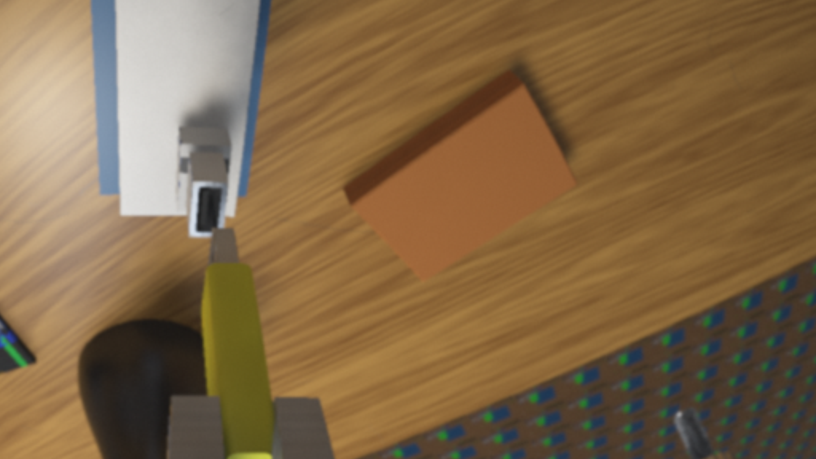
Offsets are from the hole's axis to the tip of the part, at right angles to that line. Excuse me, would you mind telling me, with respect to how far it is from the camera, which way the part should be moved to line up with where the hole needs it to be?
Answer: Nearer the camera
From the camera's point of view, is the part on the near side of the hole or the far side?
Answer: The far side.
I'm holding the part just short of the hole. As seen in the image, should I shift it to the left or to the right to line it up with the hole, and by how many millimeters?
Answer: To the left, 1.3 mm
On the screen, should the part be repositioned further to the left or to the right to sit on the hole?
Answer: It should be repositioned further to the left.
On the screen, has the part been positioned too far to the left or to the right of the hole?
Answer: It has been positioned too far to the right.
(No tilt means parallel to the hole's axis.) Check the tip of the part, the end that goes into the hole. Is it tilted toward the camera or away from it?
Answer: Toward the camera
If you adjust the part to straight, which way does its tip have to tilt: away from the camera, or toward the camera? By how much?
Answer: Away from the camera, 2.4 degrees
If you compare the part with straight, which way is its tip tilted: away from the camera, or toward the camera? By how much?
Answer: Toward the camera, 2.4 degrees
